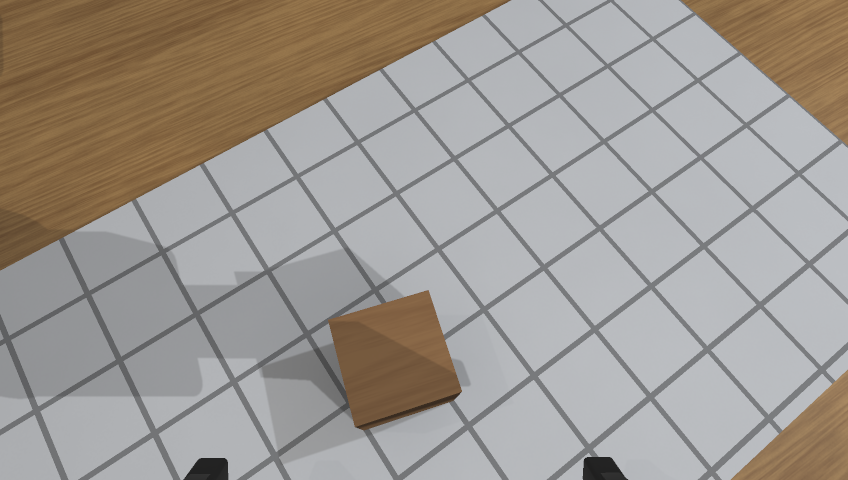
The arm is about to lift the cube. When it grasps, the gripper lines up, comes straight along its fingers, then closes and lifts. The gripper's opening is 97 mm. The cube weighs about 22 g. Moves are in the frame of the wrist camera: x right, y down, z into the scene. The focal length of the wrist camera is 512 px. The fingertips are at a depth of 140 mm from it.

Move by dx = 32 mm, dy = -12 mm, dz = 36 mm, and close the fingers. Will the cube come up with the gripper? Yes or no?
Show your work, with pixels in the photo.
Open fingertips: (362, 385) and (641, 385)
Their height above the table: 11 mm
Way in: a finger hits the cube at (353, 420).
Answer: No
